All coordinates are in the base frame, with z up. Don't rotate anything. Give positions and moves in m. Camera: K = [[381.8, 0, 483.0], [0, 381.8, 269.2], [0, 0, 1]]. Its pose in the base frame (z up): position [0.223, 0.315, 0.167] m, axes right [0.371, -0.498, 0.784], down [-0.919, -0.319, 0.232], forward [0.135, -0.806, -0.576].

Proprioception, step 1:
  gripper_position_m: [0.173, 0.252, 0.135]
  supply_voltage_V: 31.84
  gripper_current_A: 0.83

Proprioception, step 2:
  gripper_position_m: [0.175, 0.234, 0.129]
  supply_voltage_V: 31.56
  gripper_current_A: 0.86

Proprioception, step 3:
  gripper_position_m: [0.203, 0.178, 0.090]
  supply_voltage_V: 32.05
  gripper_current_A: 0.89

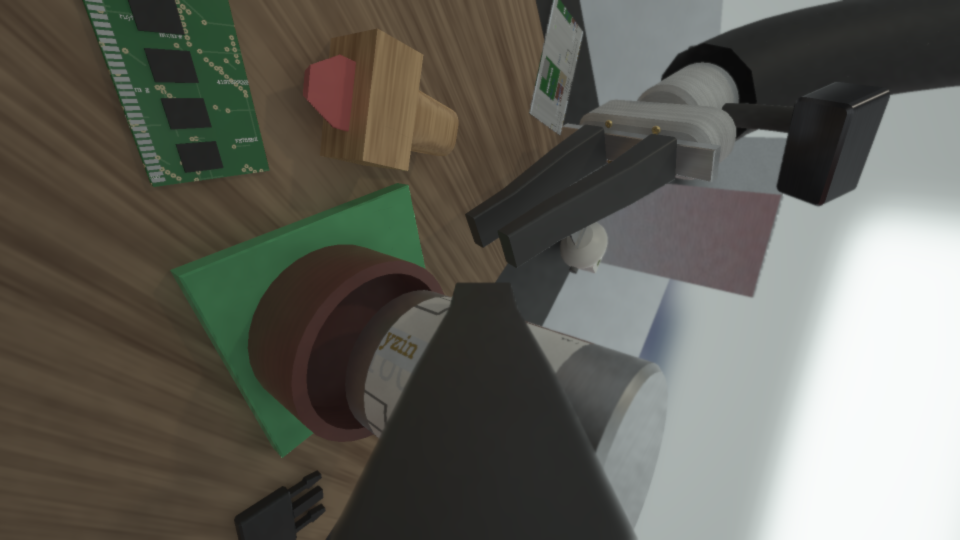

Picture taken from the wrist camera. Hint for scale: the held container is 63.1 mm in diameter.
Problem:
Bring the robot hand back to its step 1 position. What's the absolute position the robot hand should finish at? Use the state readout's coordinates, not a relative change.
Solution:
[0.173, 0.252, 0.135]
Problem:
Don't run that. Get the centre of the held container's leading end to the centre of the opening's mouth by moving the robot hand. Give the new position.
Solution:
[0.203, 0.187, 0.083]
